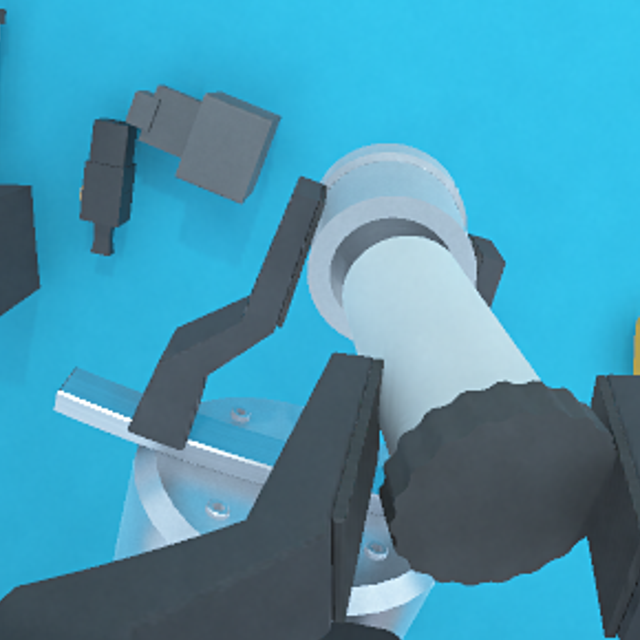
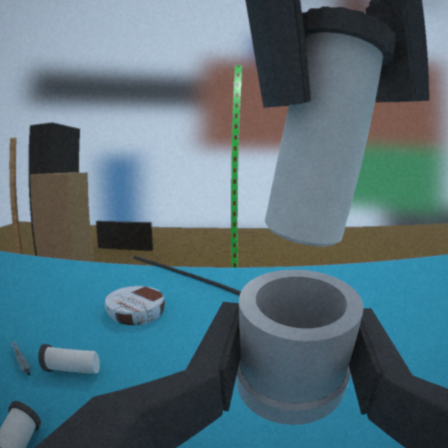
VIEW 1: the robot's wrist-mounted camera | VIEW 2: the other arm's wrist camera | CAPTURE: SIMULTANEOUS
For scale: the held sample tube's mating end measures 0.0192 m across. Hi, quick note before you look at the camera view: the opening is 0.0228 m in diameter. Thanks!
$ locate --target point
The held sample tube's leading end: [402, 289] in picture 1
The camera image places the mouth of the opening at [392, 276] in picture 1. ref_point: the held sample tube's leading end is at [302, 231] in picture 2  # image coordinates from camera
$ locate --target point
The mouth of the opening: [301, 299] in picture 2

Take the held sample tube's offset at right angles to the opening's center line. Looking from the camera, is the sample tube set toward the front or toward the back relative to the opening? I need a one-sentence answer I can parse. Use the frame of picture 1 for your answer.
It is set toward the front.
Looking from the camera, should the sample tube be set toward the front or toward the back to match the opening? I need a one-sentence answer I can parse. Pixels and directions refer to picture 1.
It should be set toward the back.
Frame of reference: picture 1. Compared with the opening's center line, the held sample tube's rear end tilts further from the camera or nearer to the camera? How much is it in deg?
Further, 1.4°
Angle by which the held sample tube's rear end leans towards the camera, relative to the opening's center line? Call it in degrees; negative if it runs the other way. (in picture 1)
-1.4
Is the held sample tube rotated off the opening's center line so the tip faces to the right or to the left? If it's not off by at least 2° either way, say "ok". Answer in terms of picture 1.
Left
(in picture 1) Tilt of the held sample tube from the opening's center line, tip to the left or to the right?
Left
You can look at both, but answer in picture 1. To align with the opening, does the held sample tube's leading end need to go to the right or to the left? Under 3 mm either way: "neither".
neither
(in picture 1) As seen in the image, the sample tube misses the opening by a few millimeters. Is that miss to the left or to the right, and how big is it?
To the right, 1.4 mm
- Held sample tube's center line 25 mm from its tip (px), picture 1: [443, 374]
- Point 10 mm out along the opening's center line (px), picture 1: [394, 301]
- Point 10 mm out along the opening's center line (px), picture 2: [305, 264]
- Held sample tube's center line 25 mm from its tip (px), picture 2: [326, 129]
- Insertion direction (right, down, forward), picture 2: [-0.05, 0.97, 0.25]
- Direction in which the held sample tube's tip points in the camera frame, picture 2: [-0.20, 0.96, 0.21]
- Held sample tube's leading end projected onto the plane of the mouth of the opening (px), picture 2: [297, 288]
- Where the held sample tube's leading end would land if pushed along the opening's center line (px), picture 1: [397, 250]
